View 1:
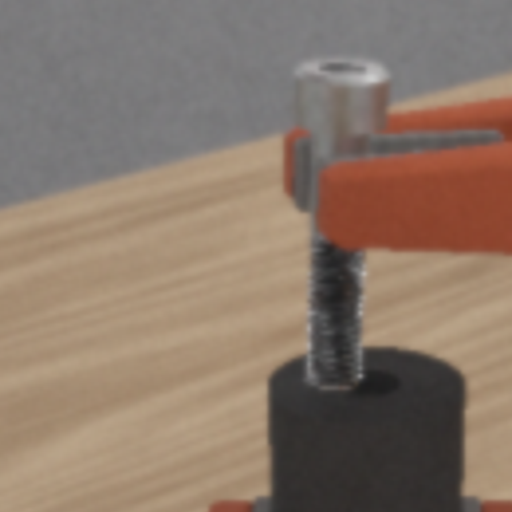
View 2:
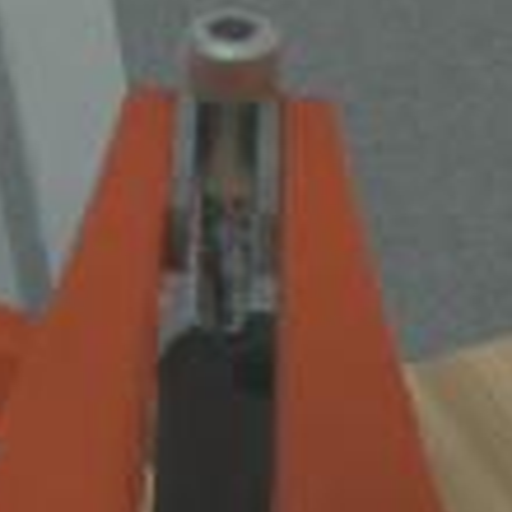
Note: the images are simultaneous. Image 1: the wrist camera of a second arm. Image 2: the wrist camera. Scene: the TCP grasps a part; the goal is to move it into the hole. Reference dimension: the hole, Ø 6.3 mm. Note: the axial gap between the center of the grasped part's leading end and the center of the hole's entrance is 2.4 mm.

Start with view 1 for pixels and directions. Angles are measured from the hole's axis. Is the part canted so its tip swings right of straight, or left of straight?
Left
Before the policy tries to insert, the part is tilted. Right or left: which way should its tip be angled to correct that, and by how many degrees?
Right, 2.0 degrees
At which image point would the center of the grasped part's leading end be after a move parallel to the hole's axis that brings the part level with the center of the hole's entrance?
[333, 406]
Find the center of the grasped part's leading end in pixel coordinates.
[333, 381]
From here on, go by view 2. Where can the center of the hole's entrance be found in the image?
[265, 373]
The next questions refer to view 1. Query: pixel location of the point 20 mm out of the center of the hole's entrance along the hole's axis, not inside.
[366, 170]
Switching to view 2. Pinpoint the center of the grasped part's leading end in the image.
[217, 317]
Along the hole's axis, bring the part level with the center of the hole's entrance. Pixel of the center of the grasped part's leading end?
[216, 341]
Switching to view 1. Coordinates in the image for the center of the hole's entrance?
[366, 382]
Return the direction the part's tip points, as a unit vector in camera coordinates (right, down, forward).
[-0.03, 0.92, 0.39]
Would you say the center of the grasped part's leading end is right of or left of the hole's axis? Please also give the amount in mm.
left, 3.0 mm
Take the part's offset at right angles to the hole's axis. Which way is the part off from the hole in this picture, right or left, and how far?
Left, 3.0 mm
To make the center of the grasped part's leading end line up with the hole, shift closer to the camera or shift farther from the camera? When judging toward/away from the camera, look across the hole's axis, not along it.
farther
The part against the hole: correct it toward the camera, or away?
away
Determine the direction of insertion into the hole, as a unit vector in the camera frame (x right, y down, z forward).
[0.00, 0.92, 0.40]
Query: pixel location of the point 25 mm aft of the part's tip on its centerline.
[341, 99]
